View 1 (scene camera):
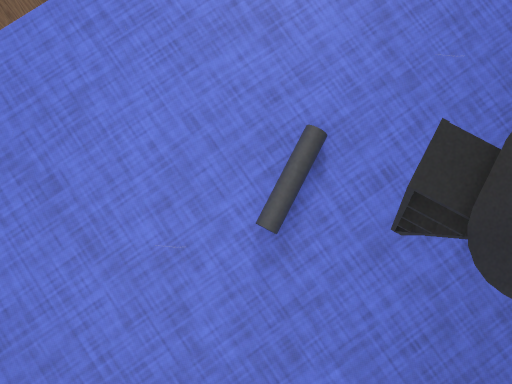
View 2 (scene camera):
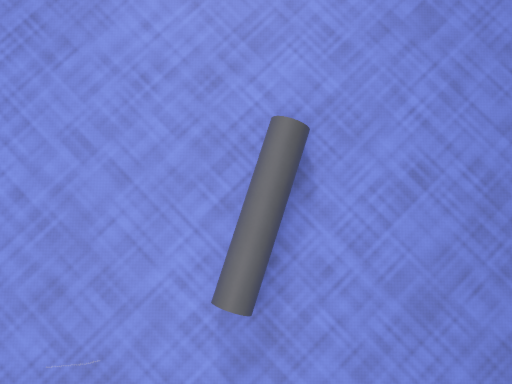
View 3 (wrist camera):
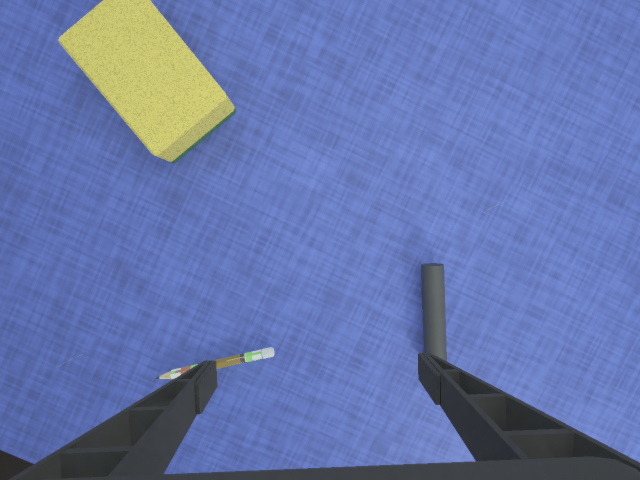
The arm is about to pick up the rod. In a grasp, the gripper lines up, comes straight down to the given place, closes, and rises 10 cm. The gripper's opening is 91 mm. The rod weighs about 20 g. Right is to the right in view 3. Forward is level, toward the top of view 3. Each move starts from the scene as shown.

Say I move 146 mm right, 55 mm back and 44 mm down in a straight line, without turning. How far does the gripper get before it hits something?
All the way

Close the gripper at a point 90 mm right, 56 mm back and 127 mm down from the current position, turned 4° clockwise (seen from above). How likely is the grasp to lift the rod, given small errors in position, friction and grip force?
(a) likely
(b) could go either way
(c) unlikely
a

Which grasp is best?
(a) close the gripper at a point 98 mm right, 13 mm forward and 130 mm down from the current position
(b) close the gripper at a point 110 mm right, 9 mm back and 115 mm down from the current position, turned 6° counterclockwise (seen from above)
(a)
